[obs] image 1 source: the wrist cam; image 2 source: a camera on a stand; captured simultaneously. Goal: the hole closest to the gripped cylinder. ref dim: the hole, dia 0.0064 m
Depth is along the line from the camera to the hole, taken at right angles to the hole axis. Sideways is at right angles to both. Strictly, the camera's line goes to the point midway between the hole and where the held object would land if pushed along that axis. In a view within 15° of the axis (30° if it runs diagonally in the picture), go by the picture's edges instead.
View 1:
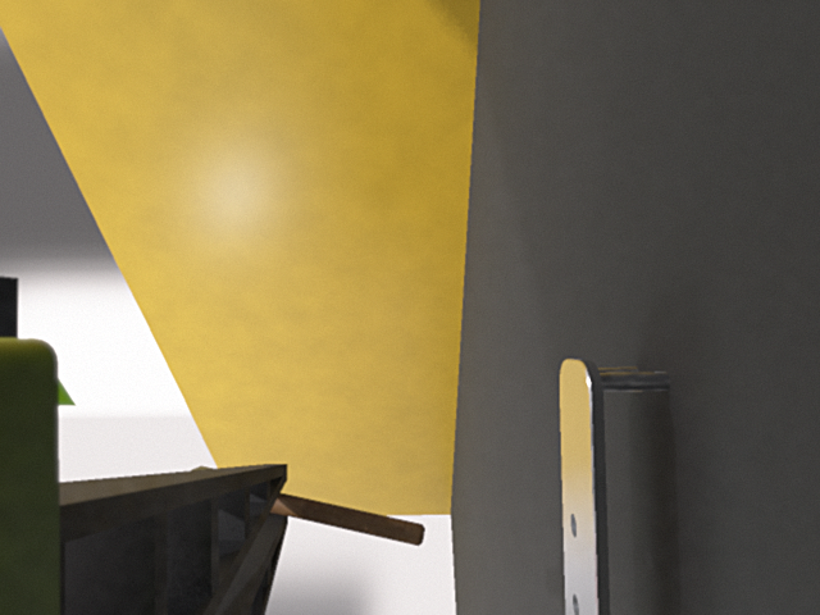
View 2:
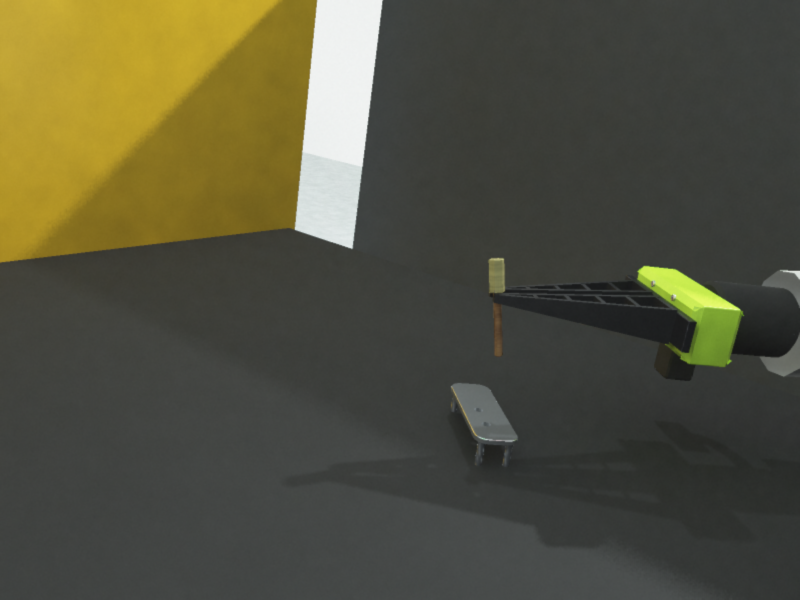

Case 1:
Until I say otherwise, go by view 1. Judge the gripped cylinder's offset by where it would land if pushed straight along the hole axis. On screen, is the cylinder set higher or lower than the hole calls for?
lower
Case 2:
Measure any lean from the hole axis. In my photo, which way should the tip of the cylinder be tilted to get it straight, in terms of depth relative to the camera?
Away from the camera
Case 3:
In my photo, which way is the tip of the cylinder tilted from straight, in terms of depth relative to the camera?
Toward the camera
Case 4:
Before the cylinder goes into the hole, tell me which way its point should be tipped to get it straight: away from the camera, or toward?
Away
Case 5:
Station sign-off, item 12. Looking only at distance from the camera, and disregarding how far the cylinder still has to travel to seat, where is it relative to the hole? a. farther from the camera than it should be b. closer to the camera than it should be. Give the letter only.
b
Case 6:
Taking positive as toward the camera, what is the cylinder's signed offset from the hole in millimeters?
+7.4 mm
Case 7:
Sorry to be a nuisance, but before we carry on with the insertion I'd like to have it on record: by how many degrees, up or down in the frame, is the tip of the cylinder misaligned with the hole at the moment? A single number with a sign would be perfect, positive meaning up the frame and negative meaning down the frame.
-12°
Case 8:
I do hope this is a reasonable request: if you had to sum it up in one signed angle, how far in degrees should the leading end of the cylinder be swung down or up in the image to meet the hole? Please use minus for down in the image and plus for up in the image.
+12°
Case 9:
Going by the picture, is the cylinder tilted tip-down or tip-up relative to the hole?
tip-down
